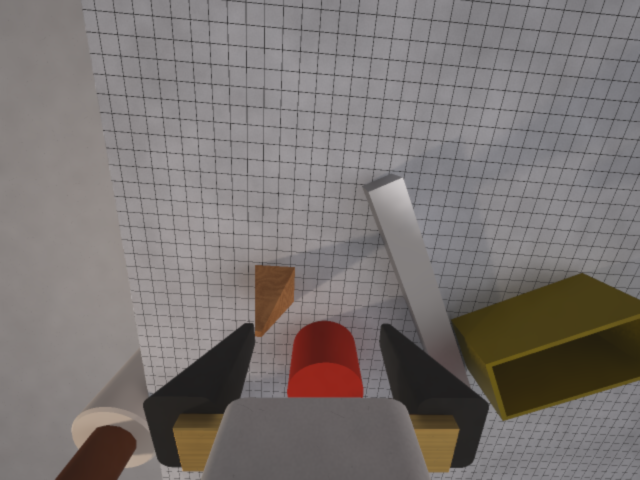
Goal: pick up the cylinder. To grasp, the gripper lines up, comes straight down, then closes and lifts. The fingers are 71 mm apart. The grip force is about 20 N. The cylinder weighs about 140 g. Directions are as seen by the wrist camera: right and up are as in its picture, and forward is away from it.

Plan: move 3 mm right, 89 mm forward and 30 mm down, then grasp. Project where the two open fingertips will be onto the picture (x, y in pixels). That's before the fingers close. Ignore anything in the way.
(282, 331) and (361, 332)

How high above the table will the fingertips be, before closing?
17 mm

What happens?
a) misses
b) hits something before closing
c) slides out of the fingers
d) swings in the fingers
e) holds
c

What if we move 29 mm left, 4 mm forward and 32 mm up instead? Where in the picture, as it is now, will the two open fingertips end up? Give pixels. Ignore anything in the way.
(205, 276) and (327, 277)

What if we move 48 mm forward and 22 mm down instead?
(270, 340) and (365, 341)

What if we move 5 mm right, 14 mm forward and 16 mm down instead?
(268, 350) and (383, 351)

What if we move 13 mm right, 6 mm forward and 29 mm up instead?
(278, 280) and (399, 281)
